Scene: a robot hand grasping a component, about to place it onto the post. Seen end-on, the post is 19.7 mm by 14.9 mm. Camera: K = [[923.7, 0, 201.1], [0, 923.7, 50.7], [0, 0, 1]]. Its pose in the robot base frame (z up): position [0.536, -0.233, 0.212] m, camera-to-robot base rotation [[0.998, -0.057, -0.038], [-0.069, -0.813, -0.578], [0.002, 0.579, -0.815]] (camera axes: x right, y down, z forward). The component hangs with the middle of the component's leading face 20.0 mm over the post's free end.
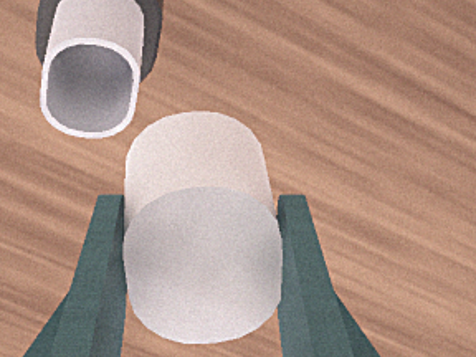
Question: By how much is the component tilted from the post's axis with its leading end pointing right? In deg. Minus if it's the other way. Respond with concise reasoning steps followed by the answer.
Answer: Leading end at x=196, y=185
10 mm back along its center line: x=200, y=229
If it were straight, that would be at x=196, y=239
The difference has a component of 2.9 px right
At about 7.71 px/mm, that's 2.9 / 7.71 = 0.4 mm
Its tail end leans asin(0.4 / 10) = 2° that way, so its leading end points left
So: -2
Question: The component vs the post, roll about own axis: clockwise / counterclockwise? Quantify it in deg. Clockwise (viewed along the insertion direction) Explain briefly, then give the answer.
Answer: Across its leading end, its midline runs from x=128, y=192 to x=265, y=179
Matched to the post, that would run from x=128, y=178 to x=264, y=192
So it's rolled about 14° counterclockwise
So: 14 degrees counterclockwise
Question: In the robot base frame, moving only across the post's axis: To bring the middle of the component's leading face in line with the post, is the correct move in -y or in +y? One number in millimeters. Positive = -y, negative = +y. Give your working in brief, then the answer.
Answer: Move right ≈ -16.8 mm, along [0.99, -0.17, 0.00]
Move away from the camera ≈ 0.4 mm, along [-0.17, -0.99, 0.00]
y: -16.8 × -0.17 + 0.4 × -0.99 = 2.5 mm
So: -2.5
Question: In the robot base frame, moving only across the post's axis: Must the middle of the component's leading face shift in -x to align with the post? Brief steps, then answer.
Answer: Move right ≈ -16.8 mm, along [0.99, -0.17, 0.00]
Move away from the camera ≈ 0.4 mm, along [-0.17, -0.99, 0.00]
x: -16.8 × 0.99 + 0.4 × -0.17 = -16.7 mm
So: Yes
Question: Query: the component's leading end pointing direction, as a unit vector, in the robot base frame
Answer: [-0.07, -0.16, -0.99]
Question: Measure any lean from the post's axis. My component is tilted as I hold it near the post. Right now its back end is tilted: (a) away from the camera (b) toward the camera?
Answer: b
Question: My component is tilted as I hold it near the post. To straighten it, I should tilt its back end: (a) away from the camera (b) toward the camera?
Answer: a
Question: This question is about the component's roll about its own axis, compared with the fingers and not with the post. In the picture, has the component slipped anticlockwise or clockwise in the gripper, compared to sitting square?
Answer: anticlockwise
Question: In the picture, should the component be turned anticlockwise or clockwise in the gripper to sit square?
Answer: clockwise
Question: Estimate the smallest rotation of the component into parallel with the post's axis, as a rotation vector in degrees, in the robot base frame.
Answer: [9, -4, 0]
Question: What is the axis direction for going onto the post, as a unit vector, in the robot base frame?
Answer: [0.00, 0.00, -1.00]
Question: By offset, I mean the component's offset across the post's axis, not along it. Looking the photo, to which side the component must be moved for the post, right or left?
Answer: Left
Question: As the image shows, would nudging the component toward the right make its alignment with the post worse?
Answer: Yes
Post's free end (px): x=89, y=89
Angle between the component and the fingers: 9 degrees
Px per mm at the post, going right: 6.5
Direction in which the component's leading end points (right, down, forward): [-0.06, -0.44, 0.90]
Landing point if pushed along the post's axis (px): x=197, y=96
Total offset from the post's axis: 16.8 mm
